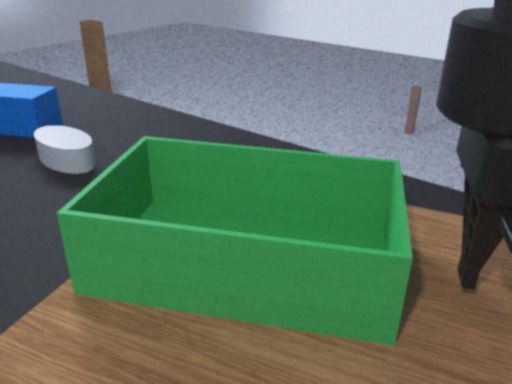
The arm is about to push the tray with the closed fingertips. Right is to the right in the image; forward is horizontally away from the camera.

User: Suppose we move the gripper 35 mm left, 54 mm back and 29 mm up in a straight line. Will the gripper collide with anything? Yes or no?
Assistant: No
